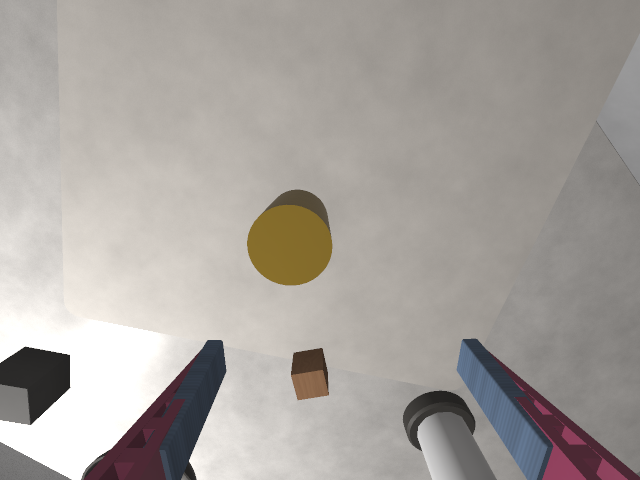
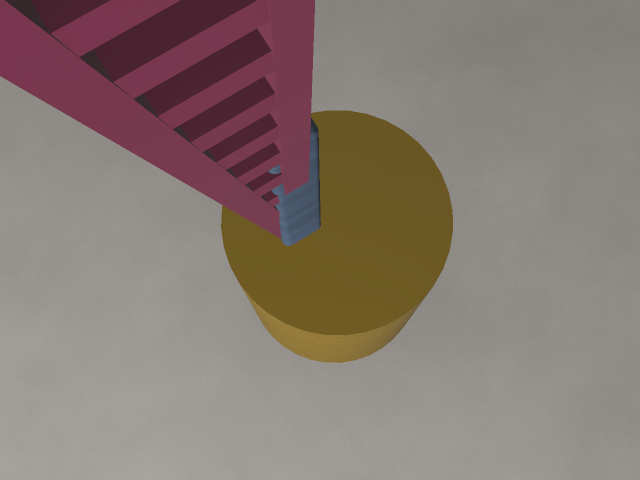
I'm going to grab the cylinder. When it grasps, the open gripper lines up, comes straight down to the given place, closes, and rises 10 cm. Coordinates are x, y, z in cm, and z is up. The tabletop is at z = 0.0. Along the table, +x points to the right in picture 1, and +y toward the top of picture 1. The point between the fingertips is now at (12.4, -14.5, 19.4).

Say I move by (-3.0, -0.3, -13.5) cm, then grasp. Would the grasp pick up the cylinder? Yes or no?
Yes

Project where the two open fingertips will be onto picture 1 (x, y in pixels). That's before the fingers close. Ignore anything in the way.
(240, 252) and (349, 252)

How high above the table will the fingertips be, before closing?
5.9 cm
